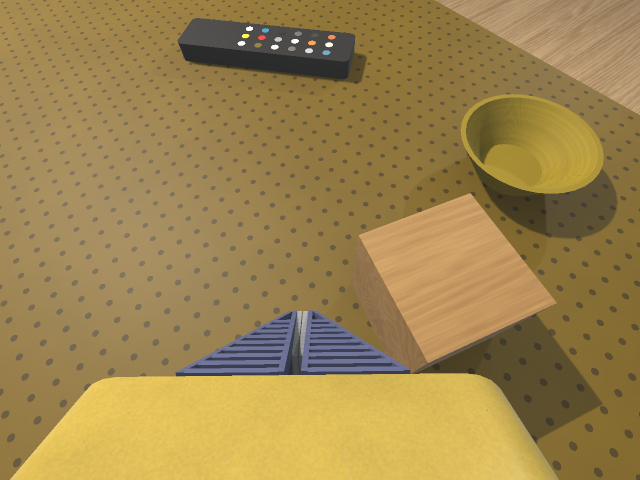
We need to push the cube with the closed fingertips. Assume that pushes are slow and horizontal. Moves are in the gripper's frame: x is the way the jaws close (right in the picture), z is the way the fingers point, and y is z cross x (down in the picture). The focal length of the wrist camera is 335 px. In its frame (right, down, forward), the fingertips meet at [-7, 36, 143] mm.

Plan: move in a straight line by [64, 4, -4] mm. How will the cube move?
It slides, and turns counterclockwise by about 30° (seen from above).
